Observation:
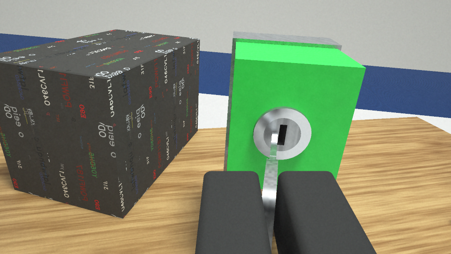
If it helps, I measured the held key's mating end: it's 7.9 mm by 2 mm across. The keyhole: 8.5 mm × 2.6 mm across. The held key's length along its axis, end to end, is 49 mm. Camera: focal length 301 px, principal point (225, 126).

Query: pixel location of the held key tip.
(274, 135)
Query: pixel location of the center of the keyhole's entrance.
(282, 135)
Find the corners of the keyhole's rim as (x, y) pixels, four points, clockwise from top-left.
(280, 124), (287, 125), (284, 145), (277, 144)
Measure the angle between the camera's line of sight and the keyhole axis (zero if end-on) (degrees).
28
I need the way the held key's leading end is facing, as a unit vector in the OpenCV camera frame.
[0.19, -0.42, 0.89]
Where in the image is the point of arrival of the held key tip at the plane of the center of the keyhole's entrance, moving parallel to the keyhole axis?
(274, 134)
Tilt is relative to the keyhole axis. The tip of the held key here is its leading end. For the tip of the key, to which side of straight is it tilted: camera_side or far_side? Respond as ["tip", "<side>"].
["tip", "far_side"]
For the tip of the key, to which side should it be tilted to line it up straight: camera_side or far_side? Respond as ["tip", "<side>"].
["tip", "camera_side"]
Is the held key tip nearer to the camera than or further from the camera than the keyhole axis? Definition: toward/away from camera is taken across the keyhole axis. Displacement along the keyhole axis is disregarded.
Nearer
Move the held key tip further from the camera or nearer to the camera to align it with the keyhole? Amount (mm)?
1.2 mm further
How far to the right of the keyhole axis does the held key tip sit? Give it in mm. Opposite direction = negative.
-2.6
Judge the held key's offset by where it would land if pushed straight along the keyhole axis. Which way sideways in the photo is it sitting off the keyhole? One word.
left
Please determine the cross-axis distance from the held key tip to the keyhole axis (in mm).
2.8
